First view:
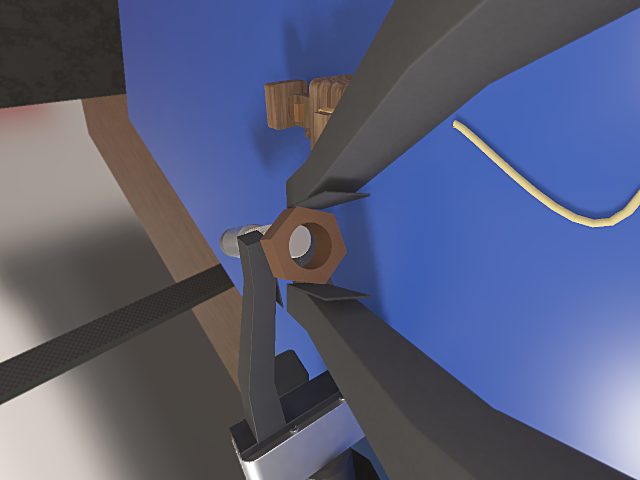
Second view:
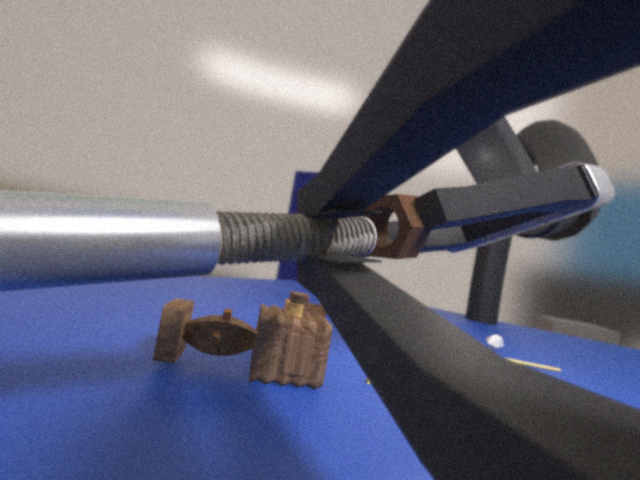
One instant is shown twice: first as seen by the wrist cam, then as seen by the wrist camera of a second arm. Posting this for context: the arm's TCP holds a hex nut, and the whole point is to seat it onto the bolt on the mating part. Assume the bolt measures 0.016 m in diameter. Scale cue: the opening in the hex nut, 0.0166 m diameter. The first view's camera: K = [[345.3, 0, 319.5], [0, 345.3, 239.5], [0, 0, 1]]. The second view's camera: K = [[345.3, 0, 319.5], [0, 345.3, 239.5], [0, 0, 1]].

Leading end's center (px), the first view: (296,246)
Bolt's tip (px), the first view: (294,239)
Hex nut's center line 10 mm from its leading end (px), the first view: (306,245)
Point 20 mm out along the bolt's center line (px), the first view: (315,238)
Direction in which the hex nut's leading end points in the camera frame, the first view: [-0.44, 0.02, 0.90]
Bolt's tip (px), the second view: (362,236)
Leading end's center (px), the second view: (382,226)
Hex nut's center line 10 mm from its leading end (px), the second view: (397,226)
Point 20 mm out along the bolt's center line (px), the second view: (395,236)
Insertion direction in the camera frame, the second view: [-0.78, 0.01, -0.63]
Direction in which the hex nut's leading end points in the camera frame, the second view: [-0.78, 0.01, -0.63]
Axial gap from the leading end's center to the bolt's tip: 9.8 mm
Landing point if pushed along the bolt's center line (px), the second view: (365,226)
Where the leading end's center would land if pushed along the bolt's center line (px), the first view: (287,246)
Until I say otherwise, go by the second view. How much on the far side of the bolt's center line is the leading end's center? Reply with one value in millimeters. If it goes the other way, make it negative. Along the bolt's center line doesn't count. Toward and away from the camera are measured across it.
-1.5
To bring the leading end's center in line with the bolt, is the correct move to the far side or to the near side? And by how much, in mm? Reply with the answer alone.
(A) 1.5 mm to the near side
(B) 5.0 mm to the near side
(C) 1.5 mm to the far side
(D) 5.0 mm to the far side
C
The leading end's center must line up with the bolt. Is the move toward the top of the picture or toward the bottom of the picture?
Down
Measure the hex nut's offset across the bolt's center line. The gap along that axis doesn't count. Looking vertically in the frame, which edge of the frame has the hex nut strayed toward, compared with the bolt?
The top edge
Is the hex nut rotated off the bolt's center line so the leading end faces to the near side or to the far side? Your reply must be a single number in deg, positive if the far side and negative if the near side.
0
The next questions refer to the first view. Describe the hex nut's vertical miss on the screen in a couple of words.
Too far down
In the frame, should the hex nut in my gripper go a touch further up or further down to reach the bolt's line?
up
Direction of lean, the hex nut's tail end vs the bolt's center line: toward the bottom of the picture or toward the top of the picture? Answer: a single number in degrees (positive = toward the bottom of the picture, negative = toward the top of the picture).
0
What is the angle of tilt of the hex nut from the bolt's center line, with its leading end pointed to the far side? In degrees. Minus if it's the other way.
0
